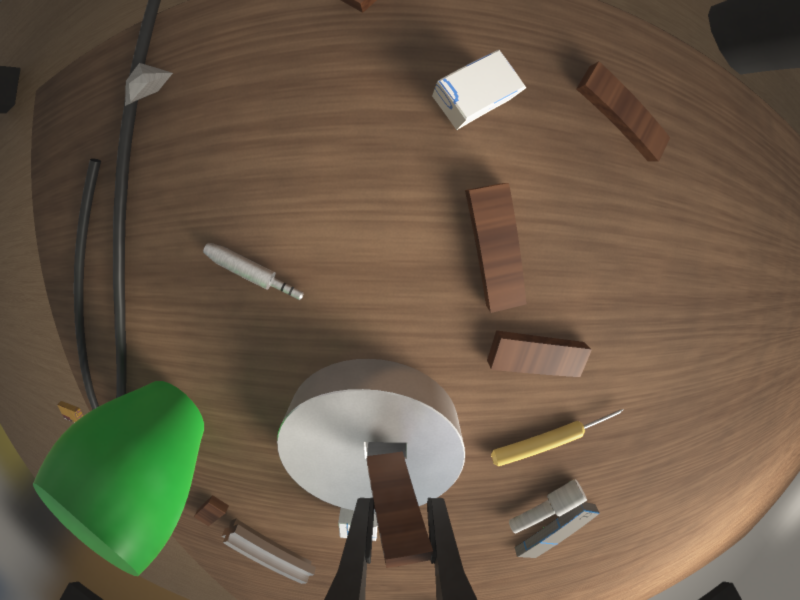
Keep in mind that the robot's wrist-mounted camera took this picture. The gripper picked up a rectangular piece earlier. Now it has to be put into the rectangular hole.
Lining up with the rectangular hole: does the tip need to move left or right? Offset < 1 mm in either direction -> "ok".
ok

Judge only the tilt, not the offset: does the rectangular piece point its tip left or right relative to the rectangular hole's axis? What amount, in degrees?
11° left

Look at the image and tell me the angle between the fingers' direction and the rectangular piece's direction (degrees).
11

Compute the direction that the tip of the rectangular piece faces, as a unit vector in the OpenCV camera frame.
[-0.20, -0.34, 0.92]

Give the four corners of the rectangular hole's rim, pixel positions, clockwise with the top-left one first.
[365, 442], [406, 443], [405, 458], [366, 457]

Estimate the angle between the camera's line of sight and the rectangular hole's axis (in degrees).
47

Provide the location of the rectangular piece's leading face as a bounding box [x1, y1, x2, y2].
[366, 451, 402, 467]

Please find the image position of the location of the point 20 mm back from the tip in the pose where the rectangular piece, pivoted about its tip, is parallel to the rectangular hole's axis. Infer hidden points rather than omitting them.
[382, 499]

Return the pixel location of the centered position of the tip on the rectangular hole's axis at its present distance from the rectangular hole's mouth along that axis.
[385, 459]

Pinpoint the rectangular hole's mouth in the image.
[385, 450]

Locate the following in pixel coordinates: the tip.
[384, 459]

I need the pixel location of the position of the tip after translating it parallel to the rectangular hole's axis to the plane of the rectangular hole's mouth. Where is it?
[385, 450]

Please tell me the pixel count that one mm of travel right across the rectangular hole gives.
2.4

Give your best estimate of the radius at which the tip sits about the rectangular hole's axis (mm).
0.3
